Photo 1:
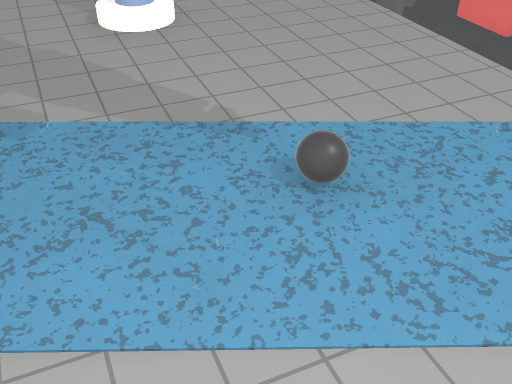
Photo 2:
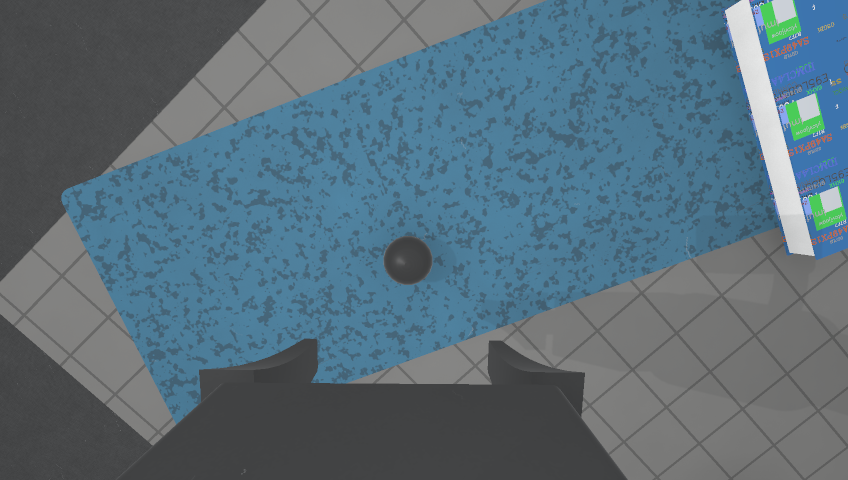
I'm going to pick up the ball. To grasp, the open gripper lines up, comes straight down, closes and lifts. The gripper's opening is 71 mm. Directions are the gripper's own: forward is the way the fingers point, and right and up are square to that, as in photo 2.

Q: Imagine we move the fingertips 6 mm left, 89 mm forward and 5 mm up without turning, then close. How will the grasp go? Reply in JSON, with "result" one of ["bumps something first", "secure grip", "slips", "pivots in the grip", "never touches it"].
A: {"result": "slips"}
